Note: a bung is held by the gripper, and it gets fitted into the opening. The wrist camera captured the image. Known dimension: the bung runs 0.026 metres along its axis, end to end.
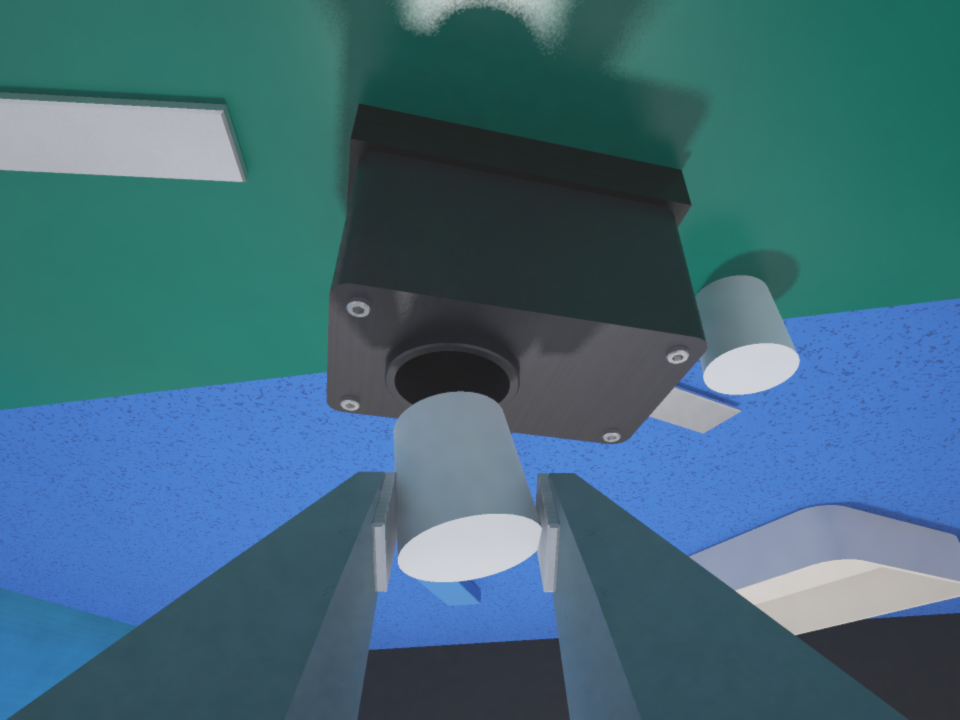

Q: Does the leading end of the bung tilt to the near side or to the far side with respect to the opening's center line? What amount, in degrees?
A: far side, 6.3°
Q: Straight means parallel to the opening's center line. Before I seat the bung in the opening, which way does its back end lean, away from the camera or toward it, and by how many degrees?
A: Toward the camera, by 6.3 degrees.
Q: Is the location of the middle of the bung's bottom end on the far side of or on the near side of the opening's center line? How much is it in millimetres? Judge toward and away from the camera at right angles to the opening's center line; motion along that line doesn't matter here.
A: 0.0 mm
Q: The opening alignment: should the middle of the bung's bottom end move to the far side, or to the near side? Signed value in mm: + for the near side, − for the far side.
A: 0.0
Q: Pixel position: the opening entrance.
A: [452, 385]
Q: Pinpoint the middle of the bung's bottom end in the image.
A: [449, 427]
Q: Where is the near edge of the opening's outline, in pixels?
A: [454, 351]
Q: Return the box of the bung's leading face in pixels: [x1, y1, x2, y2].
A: [393, 391, 503, 458]
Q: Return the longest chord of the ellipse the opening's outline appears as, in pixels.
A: 115 px
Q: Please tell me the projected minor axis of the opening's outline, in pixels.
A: 63 px
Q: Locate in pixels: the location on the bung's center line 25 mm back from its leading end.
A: [471, 544]
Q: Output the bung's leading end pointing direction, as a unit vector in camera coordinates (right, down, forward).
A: [-0.18, -0.73, 0.65]
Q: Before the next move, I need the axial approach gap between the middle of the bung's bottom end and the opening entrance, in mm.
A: 10.0 mm
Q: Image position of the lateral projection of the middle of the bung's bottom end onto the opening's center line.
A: [450, 427]
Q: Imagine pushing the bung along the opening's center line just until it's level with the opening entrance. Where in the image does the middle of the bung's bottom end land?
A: [451, 385]
